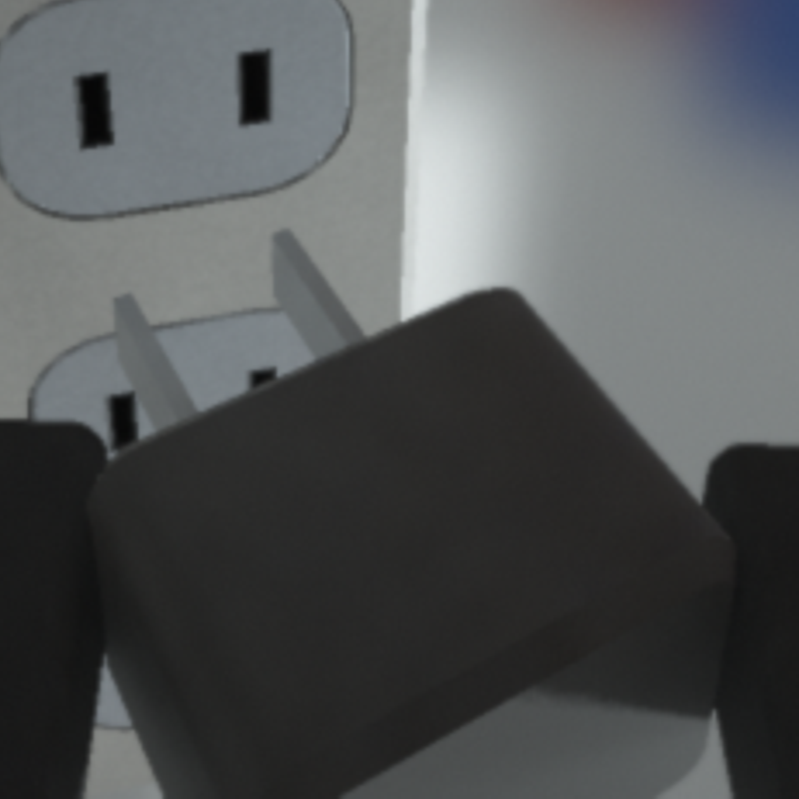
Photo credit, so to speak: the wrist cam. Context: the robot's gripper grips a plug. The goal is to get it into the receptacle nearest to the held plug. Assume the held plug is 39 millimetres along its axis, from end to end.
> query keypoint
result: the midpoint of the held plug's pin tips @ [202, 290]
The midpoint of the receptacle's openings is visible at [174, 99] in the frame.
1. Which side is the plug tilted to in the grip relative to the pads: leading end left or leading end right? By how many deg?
Left, 30°

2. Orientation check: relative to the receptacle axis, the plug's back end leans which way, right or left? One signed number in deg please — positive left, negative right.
-16

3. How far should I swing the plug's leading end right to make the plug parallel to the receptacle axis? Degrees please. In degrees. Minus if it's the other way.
16

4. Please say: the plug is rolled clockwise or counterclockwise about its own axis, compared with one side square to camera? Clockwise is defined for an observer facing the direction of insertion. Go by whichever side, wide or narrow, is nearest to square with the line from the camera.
Clockwise

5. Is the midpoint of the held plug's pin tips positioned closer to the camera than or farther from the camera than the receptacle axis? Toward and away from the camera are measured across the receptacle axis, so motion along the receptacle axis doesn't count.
Farther

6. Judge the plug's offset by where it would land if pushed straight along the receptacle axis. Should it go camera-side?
Yes.

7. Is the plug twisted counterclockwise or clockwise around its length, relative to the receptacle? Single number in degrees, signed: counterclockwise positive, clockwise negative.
1

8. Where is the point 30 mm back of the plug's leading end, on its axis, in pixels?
[421, 644]

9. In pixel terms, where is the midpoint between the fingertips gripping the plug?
[401, 496]

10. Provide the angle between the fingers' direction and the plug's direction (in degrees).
30°

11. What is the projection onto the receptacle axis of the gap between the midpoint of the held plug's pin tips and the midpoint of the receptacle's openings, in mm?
12.2 mm

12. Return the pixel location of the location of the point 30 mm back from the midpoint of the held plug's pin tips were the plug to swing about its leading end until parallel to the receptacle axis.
[286, 698]

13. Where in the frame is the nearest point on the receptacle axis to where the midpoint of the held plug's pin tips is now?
[199, 214]

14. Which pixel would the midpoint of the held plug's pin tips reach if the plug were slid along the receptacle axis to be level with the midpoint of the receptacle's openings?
[177, 172]

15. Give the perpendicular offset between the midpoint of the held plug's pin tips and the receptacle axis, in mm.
7.7 mm
